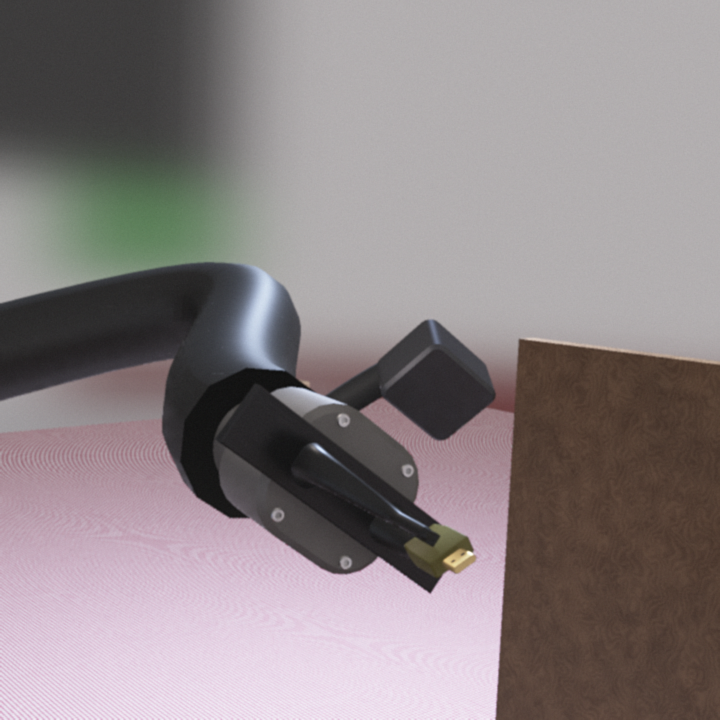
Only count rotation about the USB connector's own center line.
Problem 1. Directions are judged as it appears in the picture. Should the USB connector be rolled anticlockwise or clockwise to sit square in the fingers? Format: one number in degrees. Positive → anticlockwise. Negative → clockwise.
25
